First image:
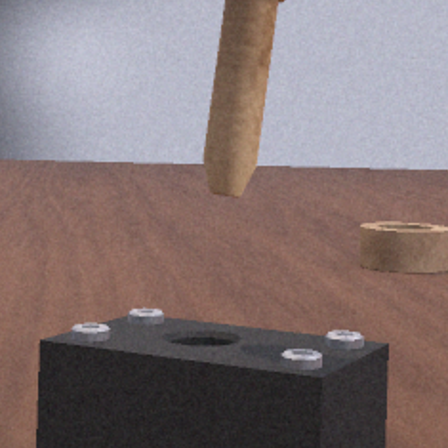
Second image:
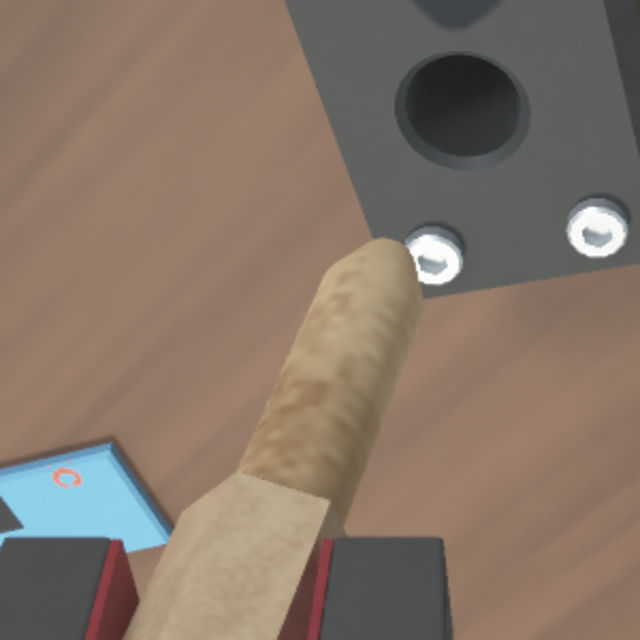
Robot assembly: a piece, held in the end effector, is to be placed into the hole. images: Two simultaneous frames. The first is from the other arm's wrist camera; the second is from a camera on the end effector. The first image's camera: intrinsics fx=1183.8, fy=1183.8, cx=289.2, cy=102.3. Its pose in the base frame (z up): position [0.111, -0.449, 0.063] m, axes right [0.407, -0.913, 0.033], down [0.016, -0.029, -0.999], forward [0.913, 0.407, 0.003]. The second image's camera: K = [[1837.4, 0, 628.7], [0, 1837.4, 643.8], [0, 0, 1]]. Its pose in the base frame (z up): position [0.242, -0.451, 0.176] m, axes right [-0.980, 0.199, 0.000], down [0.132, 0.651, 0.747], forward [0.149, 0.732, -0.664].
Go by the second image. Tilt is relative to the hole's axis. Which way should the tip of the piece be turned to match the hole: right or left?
Left
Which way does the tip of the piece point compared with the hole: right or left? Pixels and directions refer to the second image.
Right
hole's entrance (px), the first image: (202, 338)
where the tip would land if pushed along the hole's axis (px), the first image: (220, 333)
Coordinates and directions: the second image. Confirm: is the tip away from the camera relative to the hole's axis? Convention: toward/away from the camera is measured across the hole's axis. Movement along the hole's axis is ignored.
yes
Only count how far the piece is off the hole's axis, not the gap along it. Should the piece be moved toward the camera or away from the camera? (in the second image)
toward the camera
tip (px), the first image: (225, 195)
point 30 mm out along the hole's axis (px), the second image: (440, 315)
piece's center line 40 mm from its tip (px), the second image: (248, 600)
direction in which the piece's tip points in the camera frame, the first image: [-0.13, 0.98, -0.13]
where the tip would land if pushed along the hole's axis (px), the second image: (409, 116)
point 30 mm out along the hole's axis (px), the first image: (208, 148)
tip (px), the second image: (388, 261)
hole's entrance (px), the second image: (462, 112)
